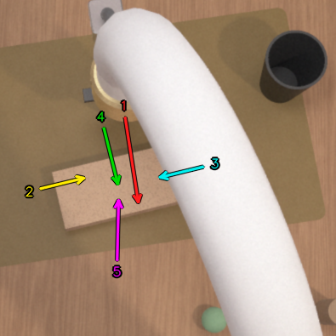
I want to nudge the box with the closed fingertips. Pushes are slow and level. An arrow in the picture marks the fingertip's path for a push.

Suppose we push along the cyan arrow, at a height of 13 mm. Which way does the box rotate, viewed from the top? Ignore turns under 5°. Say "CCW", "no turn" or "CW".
no turn
